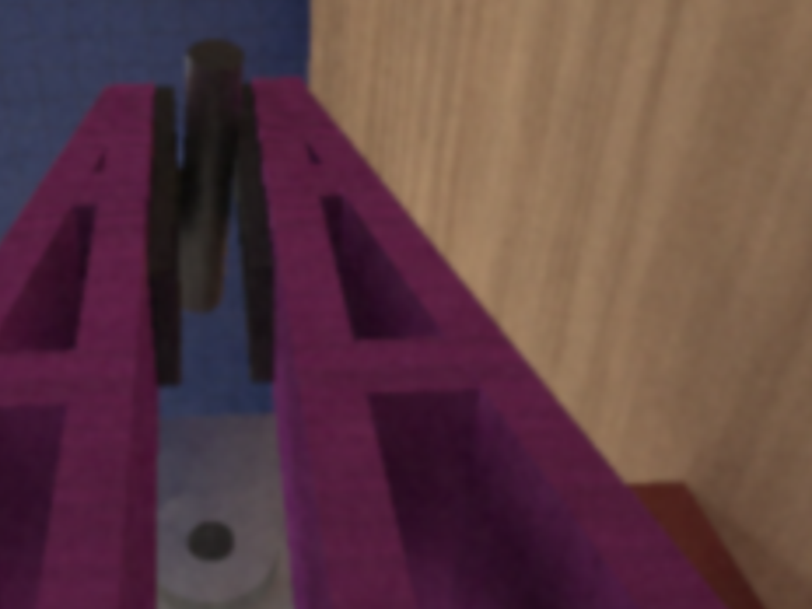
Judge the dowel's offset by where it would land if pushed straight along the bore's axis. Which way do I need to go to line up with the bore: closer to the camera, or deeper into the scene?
Closer to the camera.
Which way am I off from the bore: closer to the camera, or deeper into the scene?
Deeper into the scene.
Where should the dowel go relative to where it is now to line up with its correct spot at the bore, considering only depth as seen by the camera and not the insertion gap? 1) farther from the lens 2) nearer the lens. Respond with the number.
2
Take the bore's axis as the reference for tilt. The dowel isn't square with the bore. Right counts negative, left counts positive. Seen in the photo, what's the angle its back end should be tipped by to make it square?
5°
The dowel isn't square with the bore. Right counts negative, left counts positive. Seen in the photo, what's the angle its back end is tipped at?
-5°
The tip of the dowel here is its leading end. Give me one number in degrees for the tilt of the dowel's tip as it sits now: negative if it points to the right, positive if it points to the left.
+5°
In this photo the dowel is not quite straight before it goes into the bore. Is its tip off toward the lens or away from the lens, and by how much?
Away from the lens, 13°
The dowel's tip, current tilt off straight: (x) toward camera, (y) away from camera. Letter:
y
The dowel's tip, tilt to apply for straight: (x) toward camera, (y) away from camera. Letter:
x
